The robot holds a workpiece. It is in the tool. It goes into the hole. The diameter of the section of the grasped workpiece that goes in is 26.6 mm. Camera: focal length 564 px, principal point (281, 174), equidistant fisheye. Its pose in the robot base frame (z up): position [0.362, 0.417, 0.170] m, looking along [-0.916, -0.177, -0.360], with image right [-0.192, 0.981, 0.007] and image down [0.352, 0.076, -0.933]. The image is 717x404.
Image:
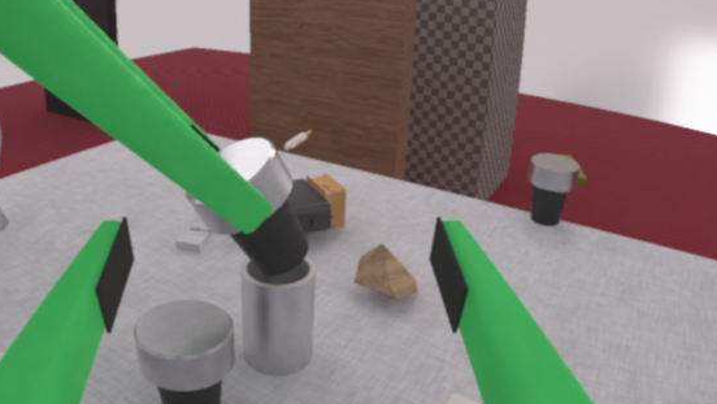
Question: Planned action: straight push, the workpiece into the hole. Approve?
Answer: No. Swing the workpiece's top 27° right and 11° away from the camera, pivoting on its tip. Shift the workpiece 2 mm left and 9 mm away from the camera. Then push it straight in.
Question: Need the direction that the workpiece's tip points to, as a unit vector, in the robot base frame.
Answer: [-0.25, 0.41, -0.88]
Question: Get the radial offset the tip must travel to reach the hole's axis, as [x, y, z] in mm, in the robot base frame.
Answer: [-8.3, -3.7, 0.0]
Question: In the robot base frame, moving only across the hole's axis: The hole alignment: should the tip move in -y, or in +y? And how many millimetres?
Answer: 4 mm -y
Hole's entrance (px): (278, 267)
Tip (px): (283, 255)
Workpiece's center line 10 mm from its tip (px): (272, 237)
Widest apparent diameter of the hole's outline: 64 px
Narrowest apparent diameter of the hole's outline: 32 px
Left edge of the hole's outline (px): (246, 267)
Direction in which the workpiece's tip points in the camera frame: [0.44, 0.76, 0.47]
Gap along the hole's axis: 11 mm
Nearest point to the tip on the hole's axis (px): (278, 244)
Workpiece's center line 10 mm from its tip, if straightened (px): (283, 233)
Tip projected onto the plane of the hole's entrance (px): (282, 278)
